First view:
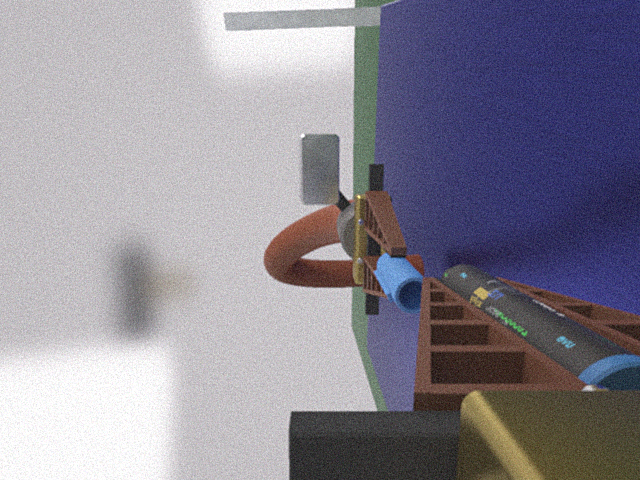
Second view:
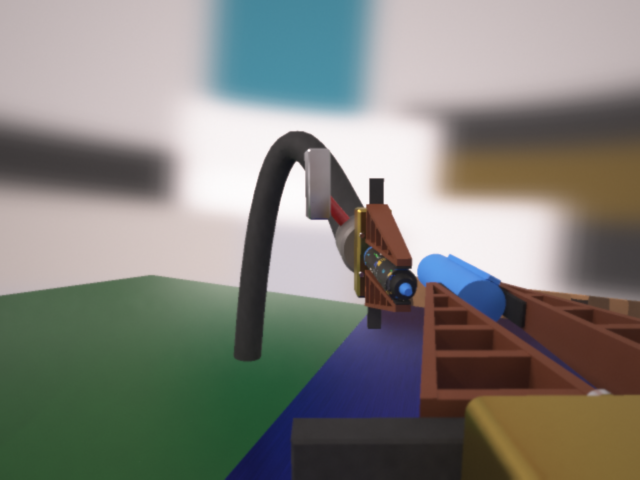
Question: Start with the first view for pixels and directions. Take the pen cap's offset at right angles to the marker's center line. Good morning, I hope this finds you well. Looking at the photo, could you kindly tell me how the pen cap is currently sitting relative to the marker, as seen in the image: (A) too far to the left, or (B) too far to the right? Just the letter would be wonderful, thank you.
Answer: A
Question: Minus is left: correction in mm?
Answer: 14 mm
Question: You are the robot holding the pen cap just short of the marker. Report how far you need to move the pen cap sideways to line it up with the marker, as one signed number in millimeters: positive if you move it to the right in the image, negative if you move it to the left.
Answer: +14 mm
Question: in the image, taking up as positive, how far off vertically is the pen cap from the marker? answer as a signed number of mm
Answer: -11 mm
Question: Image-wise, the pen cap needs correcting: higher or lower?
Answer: Higher
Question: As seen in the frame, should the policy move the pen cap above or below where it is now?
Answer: Above
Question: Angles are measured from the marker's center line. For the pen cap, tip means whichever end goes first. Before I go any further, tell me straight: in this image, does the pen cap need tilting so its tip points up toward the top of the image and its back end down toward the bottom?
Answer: Yes
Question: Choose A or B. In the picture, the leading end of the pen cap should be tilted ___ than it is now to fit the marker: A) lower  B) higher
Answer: B
